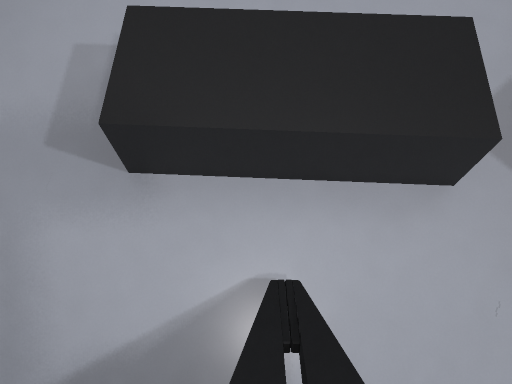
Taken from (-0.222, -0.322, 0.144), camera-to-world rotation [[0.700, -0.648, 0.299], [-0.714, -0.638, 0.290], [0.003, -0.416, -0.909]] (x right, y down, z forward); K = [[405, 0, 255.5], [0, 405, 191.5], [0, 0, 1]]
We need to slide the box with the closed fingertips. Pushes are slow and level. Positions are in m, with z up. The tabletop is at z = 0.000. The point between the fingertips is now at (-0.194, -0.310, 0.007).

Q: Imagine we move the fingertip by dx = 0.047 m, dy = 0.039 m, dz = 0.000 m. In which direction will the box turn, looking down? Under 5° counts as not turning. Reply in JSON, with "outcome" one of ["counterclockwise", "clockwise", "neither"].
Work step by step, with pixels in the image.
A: The push goes from (284, 283) to (292, 131).
In the image, it goes mostly up.
The center of mass is at (294, 97). Projected to the push's height, it's at (292, 114).
The push's line passes through the center of mass.
Pushing up, through the center of mass, slides it with almost no turn.
Answer: {"outcome": "neither"}

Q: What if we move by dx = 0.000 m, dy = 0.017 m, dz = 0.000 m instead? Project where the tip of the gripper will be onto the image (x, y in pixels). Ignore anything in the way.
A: (248, 249)

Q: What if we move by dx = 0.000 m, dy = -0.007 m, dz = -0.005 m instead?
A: (299, 302)

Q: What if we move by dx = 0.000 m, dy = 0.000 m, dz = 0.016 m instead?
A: (289, 273)

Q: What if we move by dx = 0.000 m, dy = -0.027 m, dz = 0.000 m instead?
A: (346, 342)
